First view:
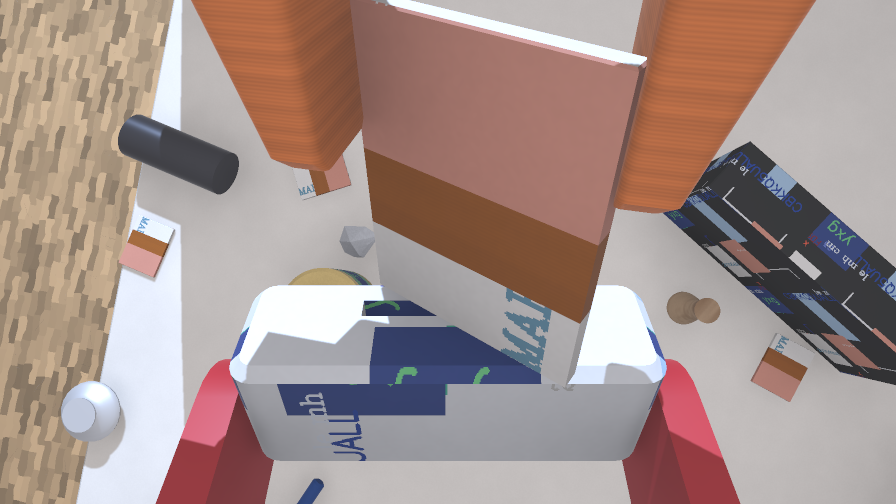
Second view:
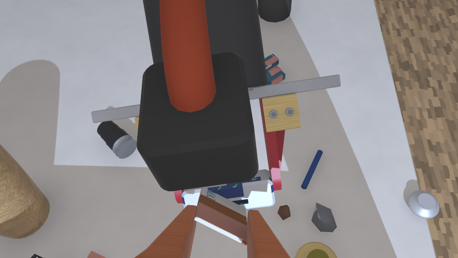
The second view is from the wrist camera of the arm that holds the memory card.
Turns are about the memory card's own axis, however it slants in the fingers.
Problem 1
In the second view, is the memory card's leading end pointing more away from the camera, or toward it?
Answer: Away
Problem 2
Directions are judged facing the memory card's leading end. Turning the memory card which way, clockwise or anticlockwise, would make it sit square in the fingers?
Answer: Clockwise
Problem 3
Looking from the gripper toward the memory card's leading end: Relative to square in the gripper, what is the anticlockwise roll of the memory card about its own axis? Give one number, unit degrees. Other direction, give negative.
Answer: -23.8
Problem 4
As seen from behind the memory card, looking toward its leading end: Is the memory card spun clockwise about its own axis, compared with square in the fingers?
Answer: Yes
